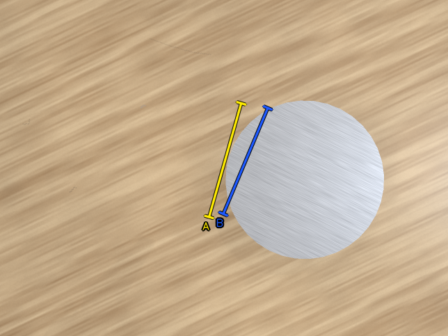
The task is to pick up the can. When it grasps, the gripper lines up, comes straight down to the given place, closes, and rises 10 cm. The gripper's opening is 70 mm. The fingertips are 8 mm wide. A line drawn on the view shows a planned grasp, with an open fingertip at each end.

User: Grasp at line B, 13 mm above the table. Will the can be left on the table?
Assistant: Yes.
